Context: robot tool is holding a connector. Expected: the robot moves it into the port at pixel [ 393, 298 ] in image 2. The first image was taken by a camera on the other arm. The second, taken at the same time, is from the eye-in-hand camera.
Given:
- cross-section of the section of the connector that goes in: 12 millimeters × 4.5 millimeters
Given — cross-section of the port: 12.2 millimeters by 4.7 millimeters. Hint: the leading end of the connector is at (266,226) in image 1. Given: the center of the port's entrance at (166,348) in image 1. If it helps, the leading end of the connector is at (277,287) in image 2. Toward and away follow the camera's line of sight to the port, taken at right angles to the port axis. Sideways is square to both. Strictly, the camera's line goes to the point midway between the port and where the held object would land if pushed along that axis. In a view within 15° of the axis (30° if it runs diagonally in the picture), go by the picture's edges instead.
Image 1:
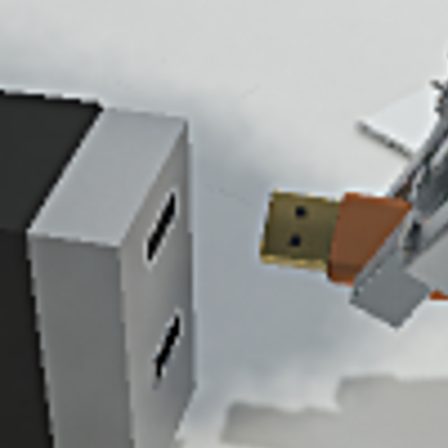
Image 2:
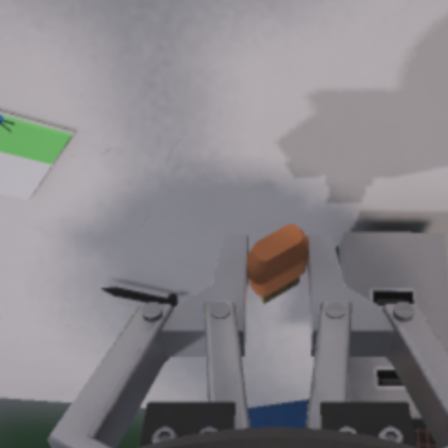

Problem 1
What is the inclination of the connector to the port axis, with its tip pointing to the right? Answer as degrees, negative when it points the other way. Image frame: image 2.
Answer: 1.9

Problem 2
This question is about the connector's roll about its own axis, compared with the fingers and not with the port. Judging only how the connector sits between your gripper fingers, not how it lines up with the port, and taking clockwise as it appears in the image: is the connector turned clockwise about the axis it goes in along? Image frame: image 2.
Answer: No

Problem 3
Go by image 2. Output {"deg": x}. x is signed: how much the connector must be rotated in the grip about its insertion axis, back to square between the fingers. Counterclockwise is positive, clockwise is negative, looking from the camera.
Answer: {"deg": -31.2}

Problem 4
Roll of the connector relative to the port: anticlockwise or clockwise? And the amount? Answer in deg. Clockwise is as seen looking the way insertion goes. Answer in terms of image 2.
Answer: 31.2° anticlockwise

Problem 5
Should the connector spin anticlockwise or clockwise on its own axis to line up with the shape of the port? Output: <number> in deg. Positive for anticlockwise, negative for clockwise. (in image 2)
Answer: -31.2

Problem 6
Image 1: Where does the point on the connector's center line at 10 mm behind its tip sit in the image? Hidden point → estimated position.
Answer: (324,235)

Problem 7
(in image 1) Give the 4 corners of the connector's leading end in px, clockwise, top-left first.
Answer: (272,189), (274,199), (261,263), (258,254)

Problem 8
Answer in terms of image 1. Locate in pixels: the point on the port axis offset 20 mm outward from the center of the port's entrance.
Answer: (292,370)

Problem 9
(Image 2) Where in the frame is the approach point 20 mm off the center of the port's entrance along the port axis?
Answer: (408,278)

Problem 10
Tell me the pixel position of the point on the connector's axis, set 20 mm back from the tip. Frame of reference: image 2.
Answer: (277,266)

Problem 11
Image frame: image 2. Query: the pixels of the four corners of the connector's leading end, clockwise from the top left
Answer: (256,291), (291,271), (299,283), (264,304)

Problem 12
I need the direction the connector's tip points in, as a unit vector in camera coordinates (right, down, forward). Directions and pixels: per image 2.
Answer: [0.00, 0.33, 0.94]

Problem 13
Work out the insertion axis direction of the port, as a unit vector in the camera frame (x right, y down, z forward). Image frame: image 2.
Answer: [-0.04, 0.33, 0.94]

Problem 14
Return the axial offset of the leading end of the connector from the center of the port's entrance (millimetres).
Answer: 6.7

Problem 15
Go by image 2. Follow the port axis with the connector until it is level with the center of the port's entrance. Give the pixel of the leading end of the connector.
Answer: (277,294)

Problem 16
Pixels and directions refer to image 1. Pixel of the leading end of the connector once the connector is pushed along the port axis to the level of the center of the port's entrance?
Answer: (228,220)
